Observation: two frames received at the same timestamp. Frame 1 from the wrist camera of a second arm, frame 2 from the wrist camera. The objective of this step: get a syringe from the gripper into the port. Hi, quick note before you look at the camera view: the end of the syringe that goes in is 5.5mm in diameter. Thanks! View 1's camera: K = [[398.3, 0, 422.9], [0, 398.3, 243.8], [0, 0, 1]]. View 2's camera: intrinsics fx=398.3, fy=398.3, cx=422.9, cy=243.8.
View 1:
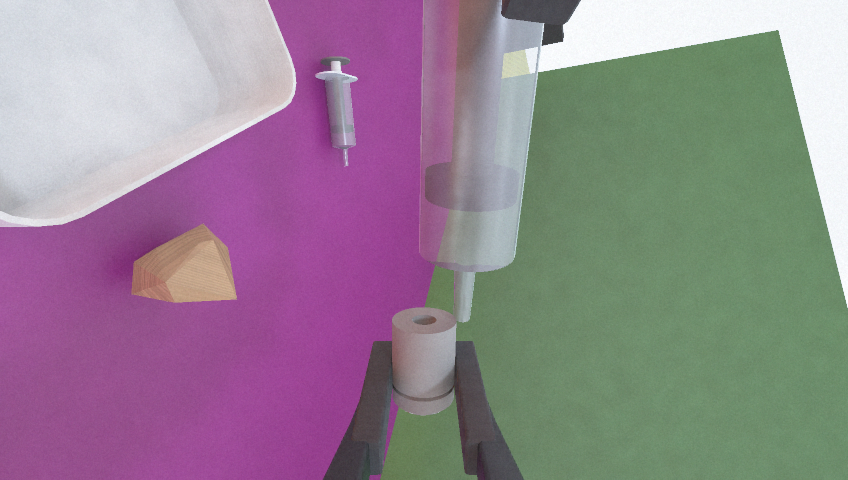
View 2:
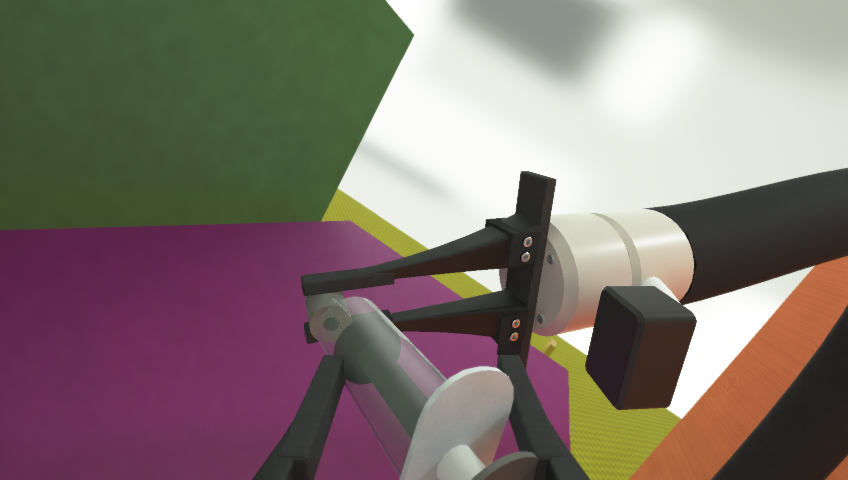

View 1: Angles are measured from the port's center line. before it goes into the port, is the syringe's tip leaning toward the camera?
no

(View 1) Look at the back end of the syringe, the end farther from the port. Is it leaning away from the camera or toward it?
Toward it

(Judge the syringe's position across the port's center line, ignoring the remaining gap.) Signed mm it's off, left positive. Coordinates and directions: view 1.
-10.1 mm

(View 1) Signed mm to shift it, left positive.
10.1 mm

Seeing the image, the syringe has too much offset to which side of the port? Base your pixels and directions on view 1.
The right
